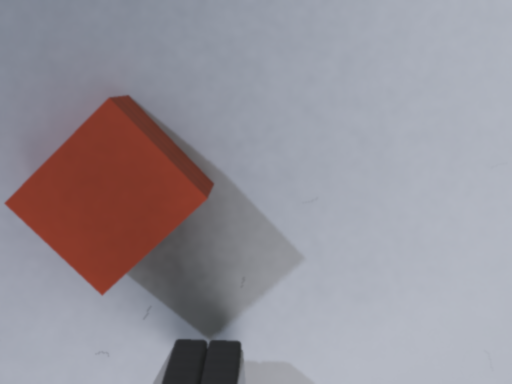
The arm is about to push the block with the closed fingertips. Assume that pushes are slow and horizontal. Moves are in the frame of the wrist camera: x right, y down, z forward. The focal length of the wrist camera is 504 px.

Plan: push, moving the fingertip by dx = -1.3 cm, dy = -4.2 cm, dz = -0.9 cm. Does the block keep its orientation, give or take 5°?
No.
